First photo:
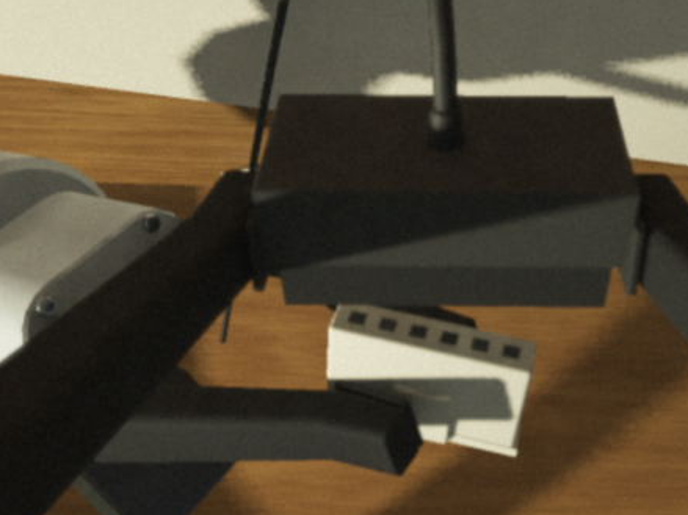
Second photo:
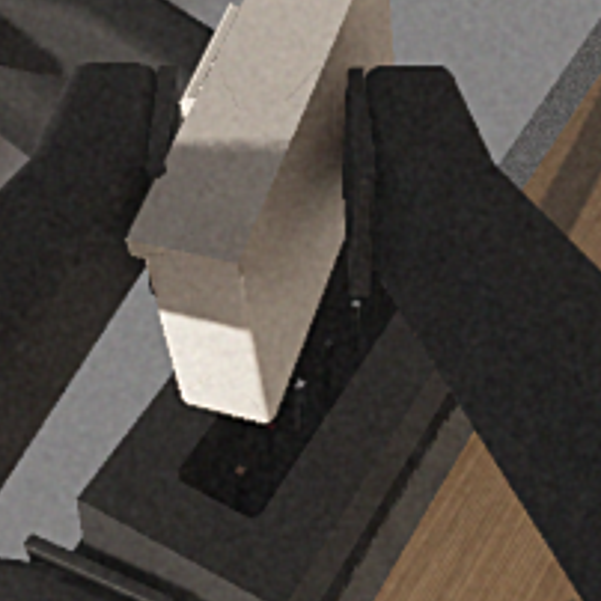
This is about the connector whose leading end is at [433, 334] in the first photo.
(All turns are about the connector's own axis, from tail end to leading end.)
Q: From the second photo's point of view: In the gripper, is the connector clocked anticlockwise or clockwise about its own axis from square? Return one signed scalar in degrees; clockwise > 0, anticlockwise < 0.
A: 19
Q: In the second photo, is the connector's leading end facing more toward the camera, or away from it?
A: Away
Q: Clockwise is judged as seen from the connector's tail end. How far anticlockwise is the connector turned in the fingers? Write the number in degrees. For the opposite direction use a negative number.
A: -19
